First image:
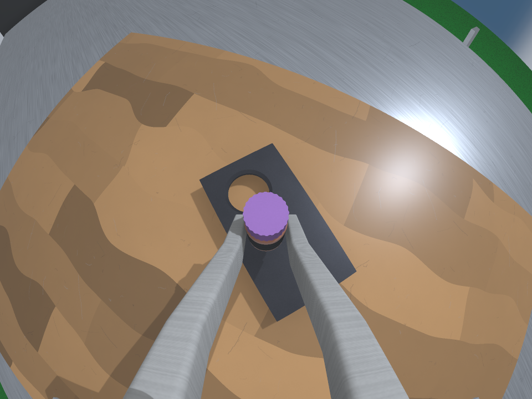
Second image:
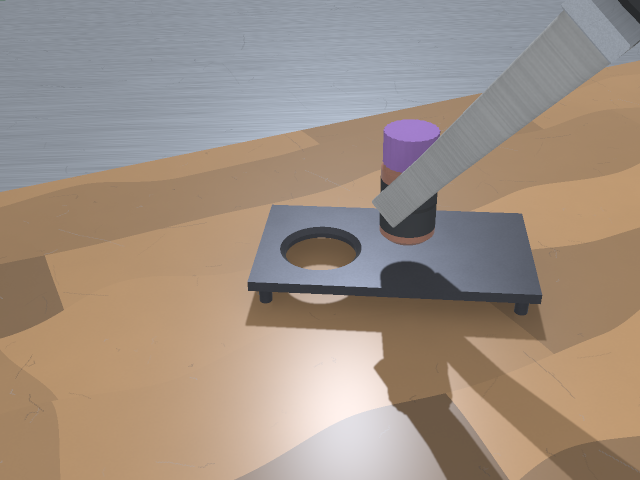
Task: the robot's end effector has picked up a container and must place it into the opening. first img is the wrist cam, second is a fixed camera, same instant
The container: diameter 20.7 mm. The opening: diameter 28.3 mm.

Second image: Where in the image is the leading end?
(406,233)

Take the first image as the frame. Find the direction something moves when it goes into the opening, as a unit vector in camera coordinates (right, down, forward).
[0.00, 0.34, 0.94]

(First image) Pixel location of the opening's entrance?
(248,191)

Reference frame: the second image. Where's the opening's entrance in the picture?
(320,247)

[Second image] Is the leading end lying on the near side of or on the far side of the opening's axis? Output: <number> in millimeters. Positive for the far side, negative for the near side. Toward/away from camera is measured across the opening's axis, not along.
-7.0

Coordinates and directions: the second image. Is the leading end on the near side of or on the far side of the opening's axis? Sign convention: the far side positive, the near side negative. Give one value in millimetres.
-7.0

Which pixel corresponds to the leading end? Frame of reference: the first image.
(265,234)

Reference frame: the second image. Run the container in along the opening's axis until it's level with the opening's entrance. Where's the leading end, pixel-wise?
(405,258)

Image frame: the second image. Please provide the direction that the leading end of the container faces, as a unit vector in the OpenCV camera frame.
[0.02, 0.85, 0.52]

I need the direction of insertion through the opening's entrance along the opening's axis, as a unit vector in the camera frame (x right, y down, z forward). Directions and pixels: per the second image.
[0.02, 0.85, 0.52]

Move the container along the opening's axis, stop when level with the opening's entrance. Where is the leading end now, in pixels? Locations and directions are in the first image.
(265,237)

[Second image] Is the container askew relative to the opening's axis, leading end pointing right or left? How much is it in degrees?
0°

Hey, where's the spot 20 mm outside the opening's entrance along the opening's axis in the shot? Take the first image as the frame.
(246,178)

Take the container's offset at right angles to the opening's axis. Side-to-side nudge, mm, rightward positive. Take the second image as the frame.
-33.1 mm

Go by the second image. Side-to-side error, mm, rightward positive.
33.1 mm

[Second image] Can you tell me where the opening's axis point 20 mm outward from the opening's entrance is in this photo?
(319,203)
